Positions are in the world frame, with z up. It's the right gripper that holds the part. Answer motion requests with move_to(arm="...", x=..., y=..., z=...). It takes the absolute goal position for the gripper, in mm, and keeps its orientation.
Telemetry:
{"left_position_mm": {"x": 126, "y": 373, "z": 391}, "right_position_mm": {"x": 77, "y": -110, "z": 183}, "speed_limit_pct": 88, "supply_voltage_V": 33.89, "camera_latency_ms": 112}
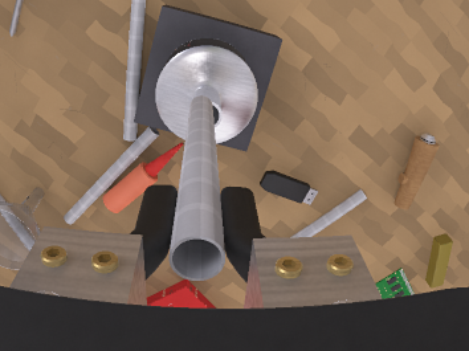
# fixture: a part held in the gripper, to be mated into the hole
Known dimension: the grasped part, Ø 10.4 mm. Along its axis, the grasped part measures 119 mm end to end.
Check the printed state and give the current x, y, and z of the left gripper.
{"x": 126, "y": 373, "z": 391}

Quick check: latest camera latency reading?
112 ms
